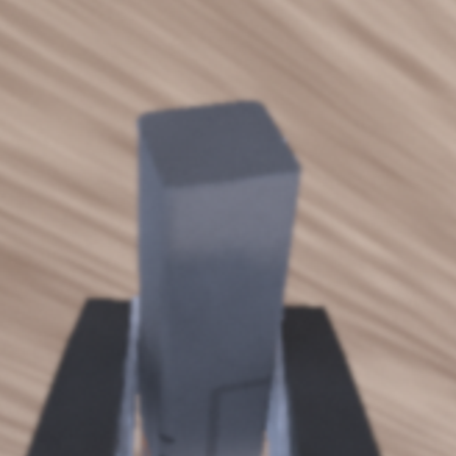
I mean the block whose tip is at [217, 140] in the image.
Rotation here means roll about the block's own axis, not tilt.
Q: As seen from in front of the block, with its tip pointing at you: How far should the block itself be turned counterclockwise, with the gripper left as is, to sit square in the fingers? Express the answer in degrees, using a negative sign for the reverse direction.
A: -16
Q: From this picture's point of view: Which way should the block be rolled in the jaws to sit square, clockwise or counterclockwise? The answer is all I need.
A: Clockwise
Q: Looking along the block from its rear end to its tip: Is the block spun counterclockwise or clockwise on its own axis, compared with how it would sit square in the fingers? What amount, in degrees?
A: Clockwise, 16°
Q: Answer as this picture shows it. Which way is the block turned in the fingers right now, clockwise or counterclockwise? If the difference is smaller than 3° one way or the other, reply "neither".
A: Counterclockwise
